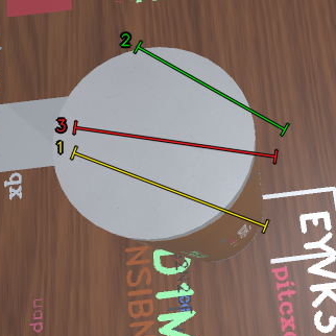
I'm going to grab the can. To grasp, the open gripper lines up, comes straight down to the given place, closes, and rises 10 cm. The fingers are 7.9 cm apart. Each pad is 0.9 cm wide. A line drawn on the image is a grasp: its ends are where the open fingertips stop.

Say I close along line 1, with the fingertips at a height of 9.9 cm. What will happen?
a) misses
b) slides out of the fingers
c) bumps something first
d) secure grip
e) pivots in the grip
d
